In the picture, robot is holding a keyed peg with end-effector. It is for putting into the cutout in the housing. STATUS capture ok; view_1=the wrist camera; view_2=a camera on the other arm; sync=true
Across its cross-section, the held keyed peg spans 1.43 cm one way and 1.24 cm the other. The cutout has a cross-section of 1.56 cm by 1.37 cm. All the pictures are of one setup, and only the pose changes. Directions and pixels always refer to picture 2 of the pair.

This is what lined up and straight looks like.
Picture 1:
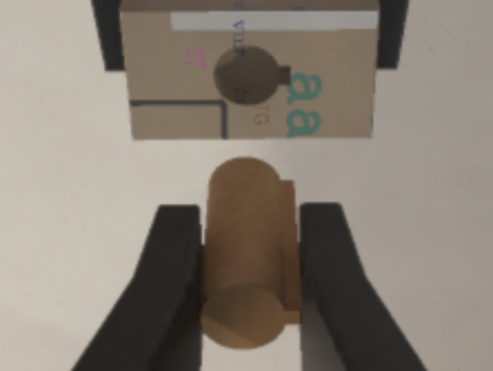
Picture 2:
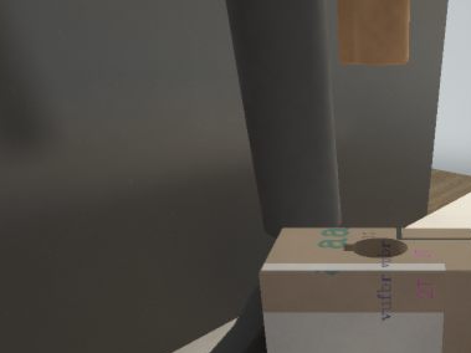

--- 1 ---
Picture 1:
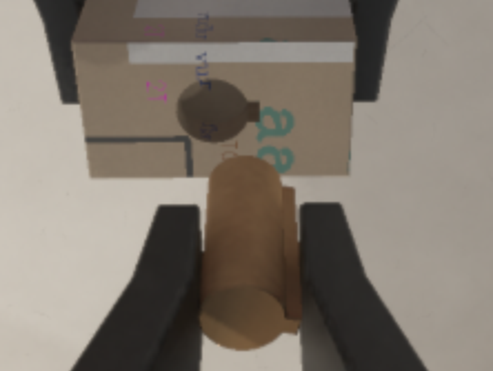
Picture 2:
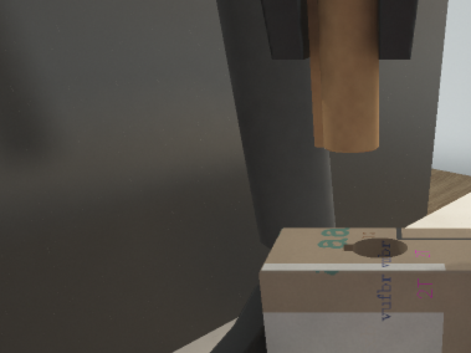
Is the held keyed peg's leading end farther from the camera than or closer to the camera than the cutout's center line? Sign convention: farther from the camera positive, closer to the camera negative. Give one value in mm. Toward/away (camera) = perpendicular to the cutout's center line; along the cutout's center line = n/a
1.1

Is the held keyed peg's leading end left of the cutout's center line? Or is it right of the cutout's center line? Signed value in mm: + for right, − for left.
-6.2

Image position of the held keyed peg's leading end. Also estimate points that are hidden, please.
[351, 147]

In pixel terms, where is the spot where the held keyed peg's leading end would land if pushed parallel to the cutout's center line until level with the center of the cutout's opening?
[354, 246]

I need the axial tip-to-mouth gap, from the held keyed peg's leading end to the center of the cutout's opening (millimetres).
23.6 mm

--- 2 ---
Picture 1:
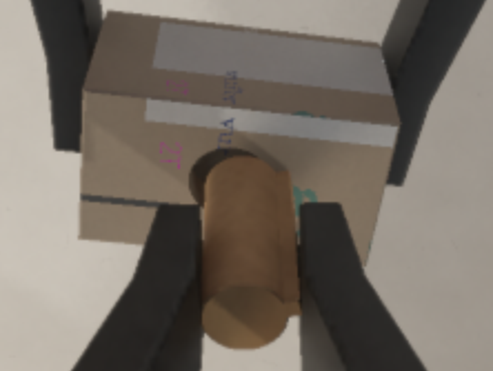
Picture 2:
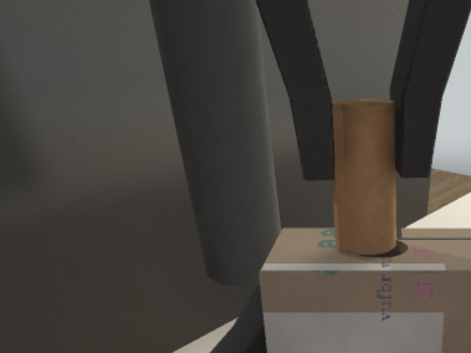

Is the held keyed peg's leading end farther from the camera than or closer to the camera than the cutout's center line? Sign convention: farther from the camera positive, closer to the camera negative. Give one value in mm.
0.4

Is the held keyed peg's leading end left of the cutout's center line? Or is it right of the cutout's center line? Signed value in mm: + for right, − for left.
-2.3

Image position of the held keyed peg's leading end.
[370, 246]

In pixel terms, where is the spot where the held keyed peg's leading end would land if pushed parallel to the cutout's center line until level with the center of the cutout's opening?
[370, 246]

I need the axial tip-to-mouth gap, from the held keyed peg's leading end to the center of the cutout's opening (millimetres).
0.2 mm

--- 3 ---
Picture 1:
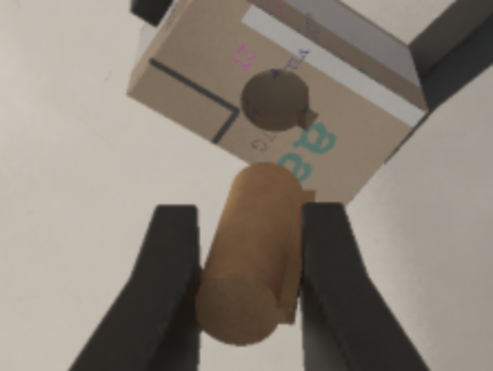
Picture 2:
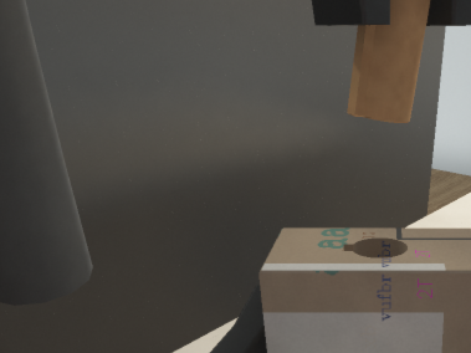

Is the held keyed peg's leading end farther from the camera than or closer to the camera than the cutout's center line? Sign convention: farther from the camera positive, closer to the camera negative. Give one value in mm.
2.5

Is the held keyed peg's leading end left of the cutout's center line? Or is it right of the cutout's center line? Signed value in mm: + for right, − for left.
0.7

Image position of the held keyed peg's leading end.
[382, 117]

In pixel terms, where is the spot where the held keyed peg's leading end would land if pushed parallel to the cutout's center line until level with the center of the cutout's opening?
[382, 243]

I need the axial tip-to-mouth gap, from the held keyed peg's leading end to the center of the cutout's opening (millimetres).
29.8 mm

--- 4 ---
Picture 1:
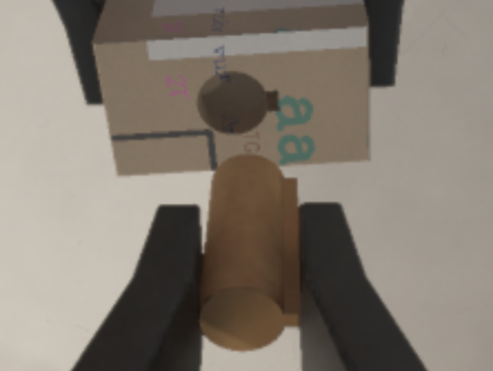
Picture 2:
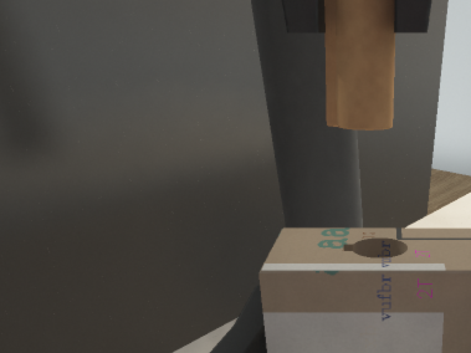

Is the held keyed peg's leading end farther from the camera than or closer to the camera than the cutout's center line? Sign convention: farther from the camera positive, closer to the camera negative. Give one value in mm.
0.3

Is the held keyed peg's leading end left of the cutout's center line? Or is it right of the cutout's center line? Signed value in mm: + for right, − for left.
-3.2

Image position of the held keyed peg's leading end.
[364, 126]

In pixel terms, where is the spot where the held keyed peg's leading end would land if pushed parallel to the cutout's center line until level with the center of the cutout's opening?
[366, 247]

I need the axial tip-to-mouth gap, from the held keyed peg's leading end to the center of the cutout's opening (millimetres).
28.2 mm

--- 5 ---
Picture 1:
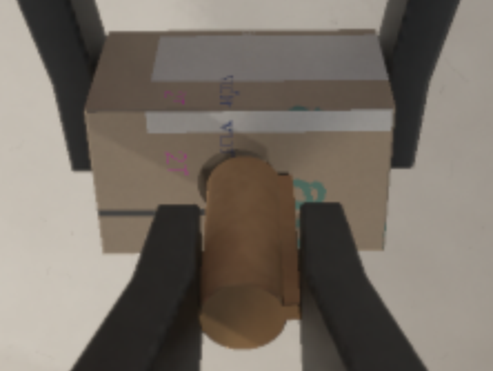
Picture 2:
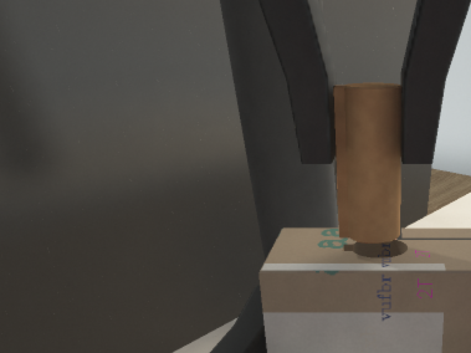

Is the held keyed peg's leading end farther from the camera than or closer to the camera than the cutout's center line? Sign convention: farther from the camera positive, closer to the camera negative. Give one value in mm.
-1.7

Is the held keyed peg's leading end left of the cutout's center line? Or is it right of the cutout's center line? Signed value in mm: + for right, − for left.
-1.3

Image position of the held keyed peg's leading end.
[373, 235]

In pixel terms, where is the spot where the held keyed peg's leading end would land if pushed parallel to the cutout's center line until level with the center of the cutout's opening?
[373, 250]

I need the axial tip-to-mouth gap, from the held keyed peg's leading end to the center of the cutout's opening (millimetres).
3.8 mm
